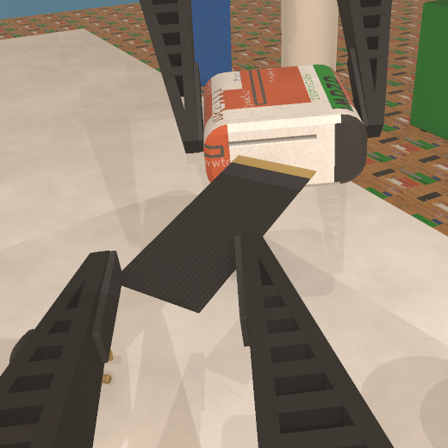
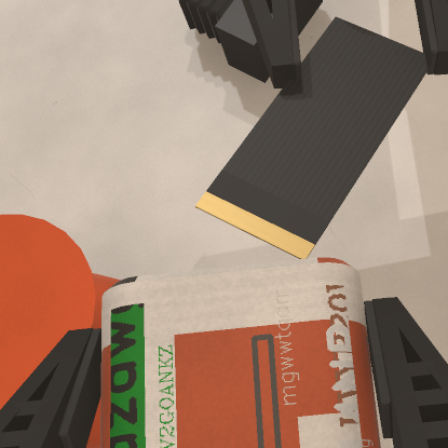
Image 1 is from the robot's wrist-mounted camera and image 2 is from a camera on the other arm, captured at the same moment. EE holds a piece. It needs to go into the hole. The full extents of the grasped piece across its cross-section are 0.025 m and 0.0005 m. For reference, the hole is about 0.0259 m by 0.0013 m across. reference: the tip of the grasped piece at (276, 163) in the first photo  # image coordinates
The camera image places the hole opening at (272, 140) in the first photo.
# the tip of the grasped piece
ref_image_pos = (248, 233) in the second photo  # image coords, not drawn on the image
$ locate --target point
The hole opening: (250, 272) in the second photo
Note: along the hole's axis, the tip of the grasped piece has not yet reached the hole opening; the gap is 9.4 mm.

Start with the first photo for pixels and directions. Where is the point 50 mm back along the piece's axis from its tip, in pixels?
(174, 274)
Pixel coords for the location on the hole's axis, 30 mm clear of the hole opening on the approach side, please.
(283, 191)
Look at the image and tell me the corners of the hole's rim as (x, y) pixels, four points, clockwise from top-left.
(228, 142), (316, 135), (316, 139), (228, 146)
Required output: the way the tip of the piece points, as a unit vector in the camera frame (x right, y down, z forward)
[0.51, -0.57, 0.64]
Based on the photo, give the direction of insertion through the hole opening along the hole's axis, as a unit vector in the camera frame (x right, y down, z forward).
[-0.05, -0.53, 0.85]
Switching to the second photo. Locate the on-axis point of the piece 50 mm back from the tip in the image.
(368, 61)
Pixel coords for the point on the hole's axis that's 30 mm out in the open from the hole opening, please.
(241, 136)
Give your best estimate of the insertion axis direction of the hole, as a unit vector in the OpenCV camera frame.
[0.09, 0.93, -0.37]
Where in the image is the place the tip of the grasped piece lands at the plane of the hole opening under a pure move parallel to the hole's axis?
(251, 277)
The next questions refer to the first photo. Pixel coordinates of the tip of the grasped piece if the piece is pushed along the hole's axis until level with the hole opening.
(273, 148)
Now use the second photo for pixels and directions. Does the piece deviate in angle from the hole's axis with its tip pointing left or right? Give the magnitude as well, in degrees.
left, 34.6 degrees
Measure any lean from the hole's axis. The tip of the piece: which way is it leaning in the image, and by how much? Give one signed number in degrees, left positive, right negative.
34.6°
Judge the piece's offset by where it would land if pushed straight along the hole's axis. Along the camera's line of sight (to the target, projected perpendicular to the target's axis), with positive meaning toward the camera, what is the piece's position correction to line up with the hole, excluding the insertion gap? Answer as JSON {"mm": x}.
{"mm": 2.6}
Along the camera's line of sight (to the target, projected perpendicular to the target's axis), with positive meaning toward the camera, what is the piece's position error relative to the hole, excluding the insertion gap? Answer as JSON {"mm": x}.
{"mm": -2.6}
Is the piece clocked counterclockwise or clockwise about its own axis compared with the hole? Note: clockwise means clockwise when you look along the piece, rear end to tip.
counterclockwise
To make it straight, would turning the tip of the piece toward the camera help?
No
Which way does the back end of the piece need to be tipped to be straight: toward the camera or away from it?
The back end needs to be tipped toward the camera.
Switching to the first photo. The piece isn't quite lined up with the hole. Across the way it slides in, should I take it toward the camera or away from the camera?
toward
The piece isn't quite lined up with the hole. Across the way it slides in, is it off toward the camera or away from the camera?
away
